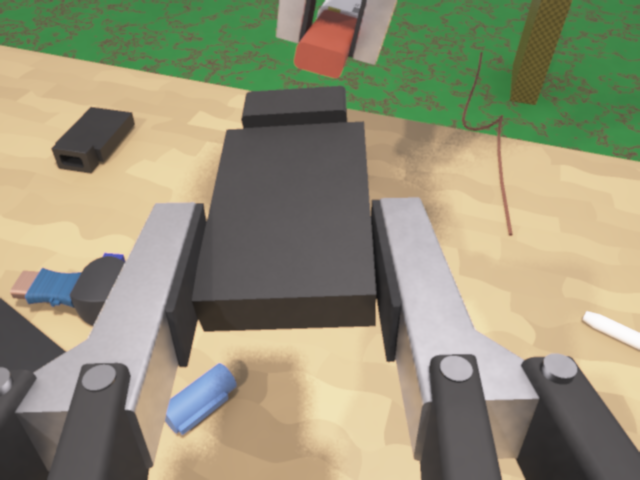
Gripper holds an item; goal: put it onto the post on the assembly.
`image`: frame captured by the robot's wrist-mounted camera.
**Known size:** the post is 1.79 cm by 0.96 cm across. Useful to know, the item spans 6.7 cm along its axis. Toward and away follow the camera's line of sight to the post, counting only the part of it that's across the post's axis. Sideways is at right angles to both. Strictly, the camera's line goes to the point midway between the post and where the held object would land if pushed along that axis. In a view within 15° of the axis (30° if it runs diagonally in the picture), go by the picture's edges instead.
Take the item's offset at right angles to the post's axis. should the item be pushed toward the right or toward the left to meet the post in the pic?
toward the left
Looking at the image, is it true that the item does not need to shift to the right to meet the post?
Yes
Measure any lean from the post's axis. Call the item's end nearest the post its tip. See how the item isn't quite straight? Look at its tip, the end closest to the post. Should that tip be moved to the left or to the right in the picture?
Right
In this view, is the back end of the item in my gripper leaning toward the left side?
No
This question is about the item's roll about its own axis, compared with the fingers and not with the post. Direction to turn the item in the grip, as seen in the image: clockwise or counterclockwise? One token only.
clockwise
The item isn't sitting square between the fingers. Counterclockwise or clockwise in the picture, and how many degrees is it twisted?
Counterclockwise, 4°
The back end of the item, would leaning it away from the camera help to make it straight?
No
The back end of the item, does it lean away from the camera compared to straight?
Yes
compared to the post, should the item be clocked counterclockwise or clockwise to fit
clockwise
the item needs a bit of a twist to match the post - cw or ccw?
cw
